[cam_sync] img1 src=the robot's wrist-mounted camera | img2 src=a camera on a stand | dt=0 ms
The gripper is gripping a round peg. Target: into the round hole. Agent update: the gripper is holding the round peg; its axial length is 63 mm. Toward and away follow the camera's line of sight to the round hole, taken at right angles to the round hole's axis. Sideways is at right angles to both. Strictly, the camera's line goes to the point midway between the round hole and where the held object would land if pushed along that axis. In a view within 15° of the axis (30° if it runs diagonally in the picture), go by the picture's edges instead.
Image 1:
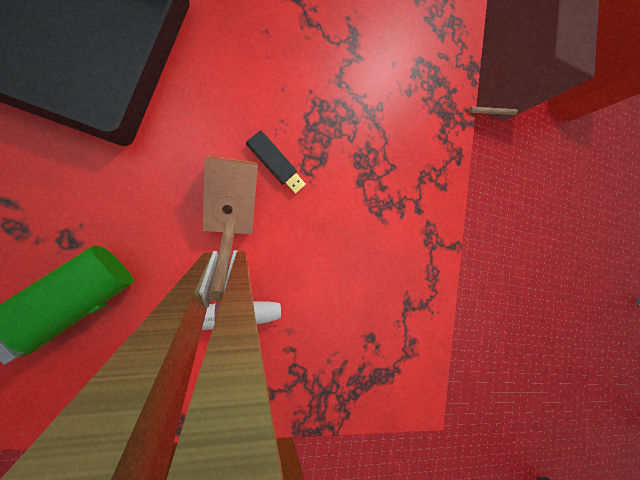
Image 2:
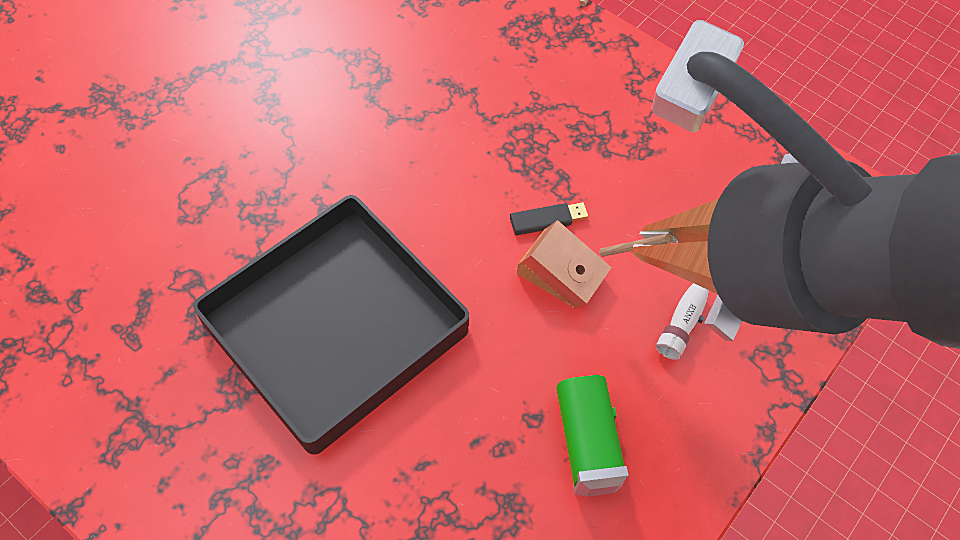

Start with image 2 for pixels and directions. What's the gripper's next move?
Swing the round peg's tail end 11.0° up in the image and 3.4° closer to the camera, pivoting on its tip. Move the round peg 2.4 mm down in the image and 3.2 mm closer to the camera. Then slide it straight in.
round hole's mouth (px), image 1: (227, 209)
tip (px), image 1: (230, 220)
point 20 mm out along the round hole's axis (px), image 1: (224, 217)
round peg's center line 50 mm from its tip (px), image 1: (220, 275)
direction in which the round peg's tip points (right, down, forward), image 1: [-0.20, -0.52, 0.83]
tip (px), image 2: (602, 252)
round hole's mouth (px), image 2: (580, 269)
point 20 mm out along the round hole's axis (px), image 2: (594, 261)
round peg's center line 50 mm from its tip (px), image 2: (654, 241)
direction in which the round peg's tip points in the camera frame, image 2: [-0.48, 0.11, 0.87]
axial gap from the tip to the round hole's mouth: 29.1 mm
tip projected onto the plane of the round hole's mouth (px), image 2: (582, 264)
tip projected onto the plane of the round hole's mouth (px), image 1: (233, 208)

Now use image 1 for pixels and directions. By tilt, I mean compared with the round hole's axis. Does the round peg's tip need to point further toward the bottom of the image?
Yes
